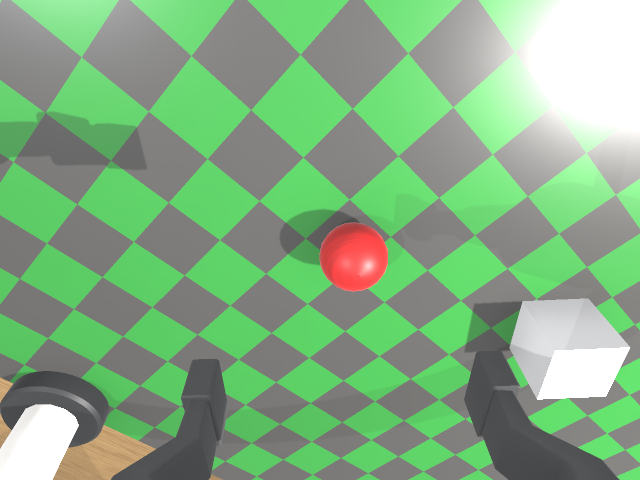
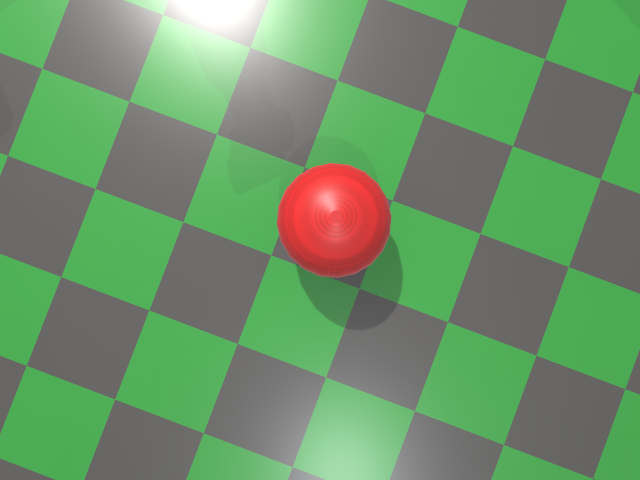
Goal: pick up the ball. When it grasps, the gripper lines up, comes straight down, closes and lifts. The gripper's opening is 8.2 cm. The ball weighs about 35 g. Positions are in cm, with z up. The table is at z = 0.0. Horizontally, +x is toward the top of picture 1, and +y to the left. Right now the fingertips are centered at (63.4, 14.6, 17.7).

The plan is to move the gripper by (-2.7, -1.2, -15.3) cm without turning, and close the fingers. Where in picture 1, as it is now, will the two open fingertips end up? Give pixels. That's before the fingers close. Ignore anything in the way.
(284, 224) and (406, 221)

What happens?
A finger catches its edge, and pushes it aside.

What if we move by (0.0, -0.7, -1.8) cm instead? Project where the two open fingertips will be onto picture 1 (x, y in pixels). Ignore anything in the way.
(252, 343) and (473, 336)

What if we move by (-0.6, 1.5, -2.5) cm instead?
(197, 342) and (406, 336)

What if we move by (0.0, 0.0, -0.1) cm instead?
(224, 381) and (468, 374)

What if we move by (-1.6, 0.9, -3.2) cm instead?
(220, 346) and (417, 340)

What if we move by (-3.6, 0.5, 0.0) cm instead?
(222, 448) and (438, 441)

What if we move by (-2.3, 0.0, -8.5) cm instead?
(255, 282) and (410, 278)

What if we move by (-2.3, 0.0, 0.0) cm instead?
(231, 426) and (457, 419)
